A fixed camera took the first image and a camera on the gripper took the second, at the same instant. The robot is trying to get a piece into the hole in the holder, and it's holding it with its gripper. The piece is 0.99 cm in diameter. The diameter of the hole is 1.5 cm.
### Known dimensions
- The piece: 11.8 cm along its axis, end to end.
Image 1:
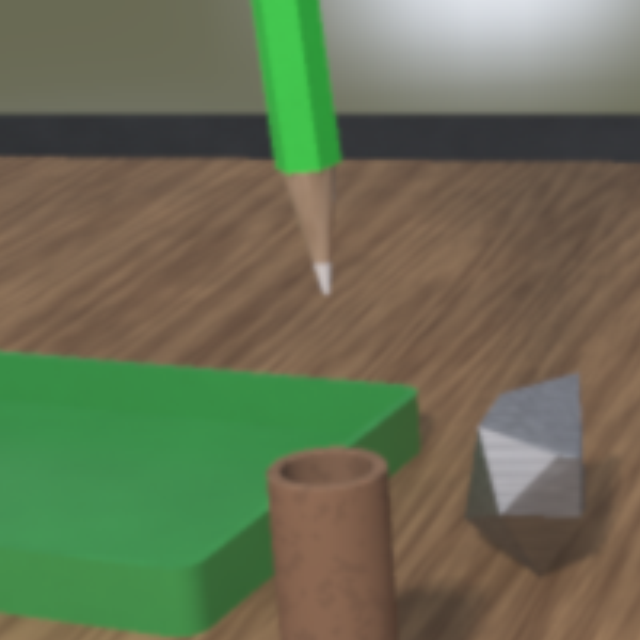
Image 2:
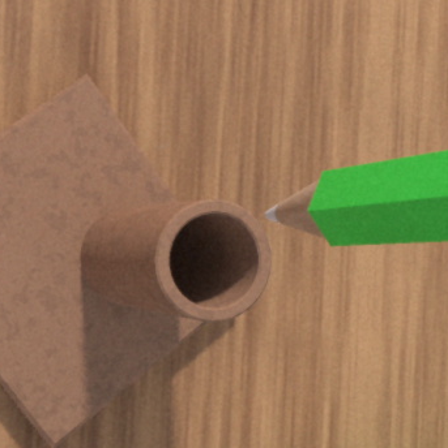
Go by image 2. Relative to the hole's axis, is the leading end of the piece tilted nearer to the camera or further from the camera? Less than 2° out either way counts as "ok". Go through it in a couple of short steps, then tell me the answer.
Leading end at [267, 215]
30 mm back along its center line: [395, 201]
If it were straight, that would be at [380, 209]
The difference has a component of 16.1 px further from the camera
At about 8.36 px/mm, that's 16.1 / 8.36 = 1.9 mm
Its rear end leans asin(1.9 / 30) = 4° that way, so its leading end points nearer to the camera
Answer: nearer

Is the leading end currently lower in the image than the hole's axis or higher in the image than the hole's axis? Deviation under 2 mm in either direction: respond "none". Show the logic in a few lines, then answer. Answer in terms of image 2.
Leading end at [267, 215], hole at [215, 260]
Gap along the axis ≈ 30.6 mm
Pushed straight in, it lands at [190, 219]
Its miss has a component of 41.5 px toward the top of the picture
Scale that way ≈ 6.37 px/mm
Offset = 41.5 / 6.37 = 6.5 mm
Answer: higher

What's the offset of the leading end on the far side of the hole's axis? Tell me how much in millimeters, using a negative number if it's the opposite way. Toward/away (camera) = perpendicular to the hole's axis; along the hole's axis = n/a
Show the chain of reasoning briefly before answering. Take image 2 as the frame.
Image 2: leading end at [267, 215], hole at [215, 260]
Image 1: leading end at [326, 293], hole at [326, 466]
Let g be the gap along the axis, d the offset away from image 2's camera, and s the offset downward in image 2
s ≈ -6.5 mm
In image 2 it looks 6.4 mm out along the axis: 0.35 g + 0.94 d + 0.05 s = 6.4
In image 1 it looks 26.2 mm out along the axis: 0.94 g + 0.11 d + 0.33 s = 26.2
Solving: g = 30.7 mm, d = -4.3 mm
Answer: -4.3

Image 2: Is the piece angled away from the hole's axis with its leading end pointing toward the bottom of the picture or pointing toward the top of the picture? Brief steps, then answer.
Leading end at [267, 215]
30 mm back along its center line: [395, 201]
If it were straight, that would be at [380, 209]
The difference has a component of 7.9 px toward the top of the picture
At about 9.53 px/mm, that's 7.9 / 9.53 = 0.8 mm
Its rear end leans asin(0.8 / 30) = 2° that way, so its leading end points toward the bottom of the picture
Answer: down

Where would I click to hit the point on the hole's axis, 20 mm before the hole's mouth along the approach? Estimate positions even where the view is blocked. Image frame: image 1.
[318, 347]

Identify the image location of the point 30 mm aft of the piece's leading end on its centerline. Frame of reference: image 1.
[298, 94]

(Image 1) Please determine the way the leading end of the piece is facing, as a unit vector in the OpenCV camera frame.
[0.13, 0.91, 0.40]

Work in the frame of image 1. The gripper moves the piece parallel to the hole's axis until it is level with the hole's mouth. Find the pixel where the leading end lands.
[339, 482]

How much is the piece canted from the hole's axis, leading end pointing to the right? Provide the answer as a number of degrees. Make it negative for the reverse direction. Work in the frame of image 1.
4

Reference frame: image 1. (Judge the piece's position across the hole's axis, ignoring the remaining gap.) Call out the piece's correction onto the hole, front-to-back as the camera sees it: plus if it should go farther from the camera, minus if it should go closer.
+7.5 mm

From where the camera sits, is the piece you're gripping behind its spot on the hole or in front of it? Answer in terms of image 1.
In front
